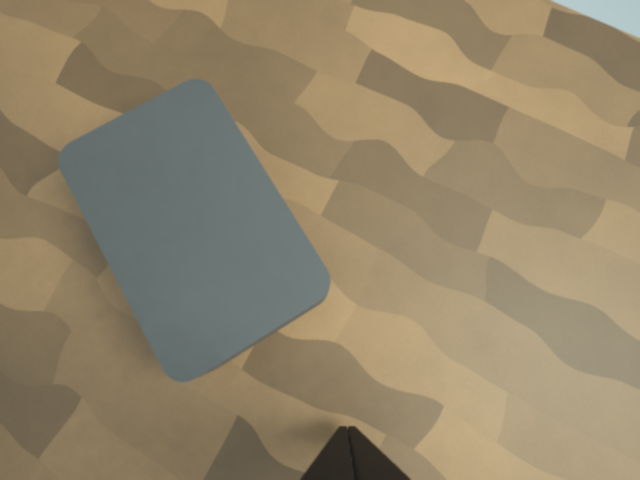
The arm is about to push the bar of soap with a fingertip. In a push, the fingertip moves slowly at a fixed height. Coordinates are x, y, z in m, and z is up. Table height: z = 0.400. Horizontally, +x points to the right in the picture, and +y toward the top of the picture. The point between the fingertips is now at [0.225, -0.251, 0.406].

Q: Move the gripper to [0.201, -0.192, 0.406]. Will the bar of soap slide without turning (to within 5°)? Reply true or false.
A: false
